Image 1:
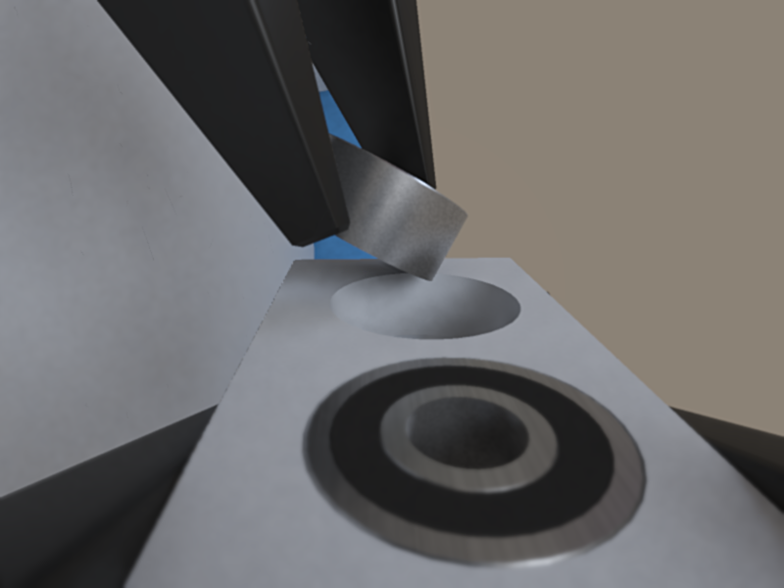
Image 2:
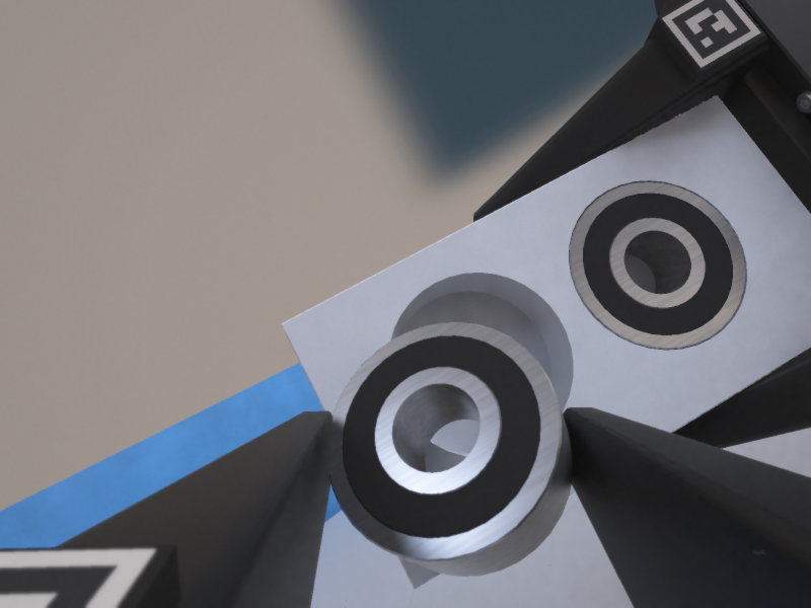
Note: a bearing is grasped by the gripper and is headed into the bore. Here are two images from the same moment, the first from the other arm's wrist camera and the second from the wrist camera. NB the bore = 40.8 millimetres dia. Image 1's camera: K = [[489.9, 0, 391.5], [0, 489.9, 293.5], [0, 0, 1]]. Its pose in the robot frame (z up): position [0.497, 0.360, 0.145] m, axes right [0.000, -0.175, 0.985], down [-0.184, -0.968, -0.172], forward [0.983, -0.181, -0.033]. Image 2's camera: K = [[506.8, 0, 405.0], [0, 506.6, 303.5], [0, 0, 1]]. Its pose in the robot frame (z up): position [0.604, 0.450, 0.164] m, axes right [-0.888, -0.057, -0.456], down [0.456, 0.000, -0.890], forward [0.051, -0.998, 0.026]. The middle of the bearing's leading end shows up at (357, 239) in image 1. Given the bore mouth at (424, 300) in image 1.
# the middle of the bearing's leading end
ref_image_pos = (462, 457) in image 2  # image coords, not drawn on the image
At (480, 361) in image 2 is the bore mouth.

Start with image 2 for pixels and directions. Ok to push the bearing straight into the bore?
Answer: No. Swing the bearing's rear end 21° right and 21° down in the image, pivoting on its leading end. Move the bearing 5.5 mm right and 19.6 mm up in the image. Then slide it straight in.
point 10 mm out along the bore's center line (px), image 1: (425, 255)
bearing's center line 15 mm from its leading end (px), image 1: (387, 182)
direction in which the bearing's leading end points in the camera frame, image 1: [-0.47, 0.87, 0.13]
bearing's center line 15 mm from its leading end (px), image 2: (438, 430)
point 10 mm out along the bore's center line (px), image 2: (487, 355)
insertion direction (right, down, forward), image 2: [0.00, 0.23, 0.97]
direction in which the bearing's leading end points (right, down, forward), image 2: [0.36, 0.54, 0.76]
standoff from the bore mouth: 10.2 mm
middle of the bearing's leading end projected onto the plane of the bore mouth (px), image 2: (457, 454)
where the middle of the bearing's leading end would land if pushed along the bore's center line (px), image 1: (358, 280)
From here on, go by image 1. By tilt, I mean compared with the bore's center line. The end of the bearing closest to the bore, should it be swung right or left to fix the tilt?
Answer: It should be swung right.
